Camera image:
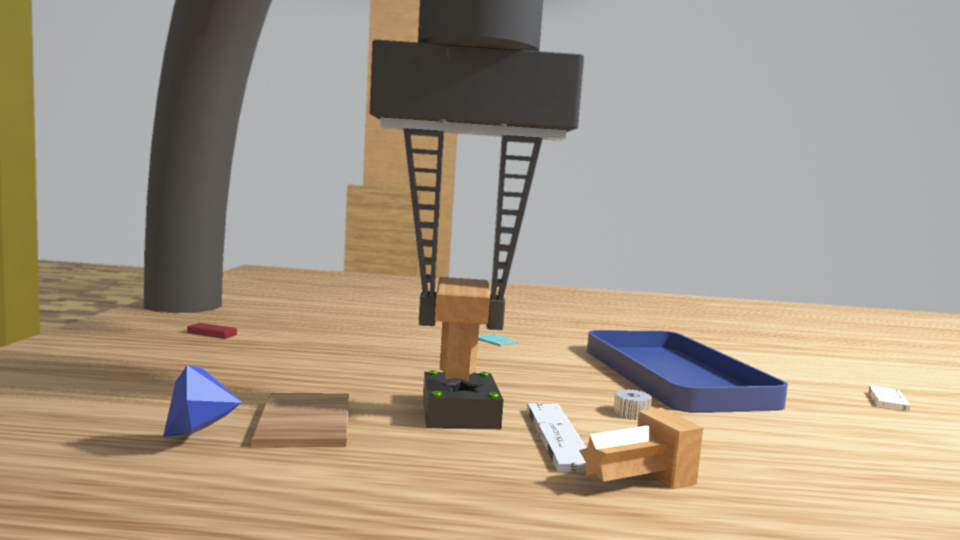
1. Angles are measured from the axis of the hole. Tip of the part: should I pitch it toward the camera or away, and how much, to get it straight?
Toward, 10°
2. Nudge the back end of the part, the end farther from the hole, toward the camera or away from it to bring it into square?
Away from it
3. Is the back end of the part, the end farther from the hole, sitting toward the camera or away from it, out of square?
Toward the camera
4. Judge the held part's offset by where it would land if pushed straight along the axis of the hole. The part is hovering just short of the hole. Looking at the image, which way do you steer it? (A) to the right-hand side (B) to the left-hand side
A
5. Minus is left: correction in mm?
4.0 mm
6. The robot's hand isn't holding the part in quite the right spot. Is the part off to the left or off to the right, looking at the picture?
It's off to the left.
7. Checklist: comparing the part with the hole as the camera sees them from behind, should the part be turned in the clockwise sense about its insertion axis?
No
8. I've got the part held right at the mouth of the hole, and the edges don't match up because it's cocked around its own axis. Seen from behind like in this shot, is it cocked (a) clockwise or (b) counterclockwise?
a
